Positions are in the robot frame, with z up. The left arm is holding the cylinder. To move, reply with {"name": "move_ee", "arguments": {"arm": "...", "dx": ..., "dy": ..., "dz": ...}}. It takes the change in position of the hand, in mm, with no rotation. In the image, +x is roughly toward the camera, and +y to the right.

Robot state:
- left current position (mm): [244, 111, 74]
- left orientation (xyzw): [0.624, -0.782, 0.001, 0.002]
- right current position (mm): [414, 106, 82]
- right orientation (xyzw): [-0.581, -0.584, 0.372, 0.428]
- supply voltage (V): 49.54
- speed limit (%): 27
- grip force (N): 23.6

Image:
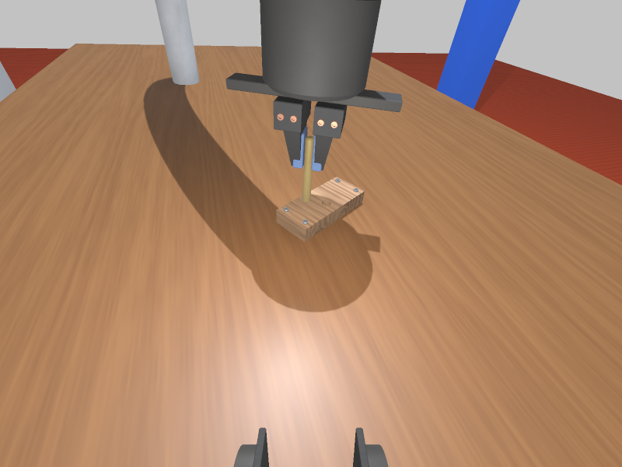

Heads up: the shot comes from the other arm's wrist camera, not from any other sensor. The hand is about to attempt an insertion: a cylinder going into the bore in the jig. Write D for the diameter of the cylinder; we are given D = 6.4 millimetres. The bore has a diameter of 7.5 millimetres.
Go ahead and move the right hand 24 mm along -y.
{"name": "move_ee", "arguments": {"arm": "right", "dx": 0, "dy": -24, "dz": 0}}
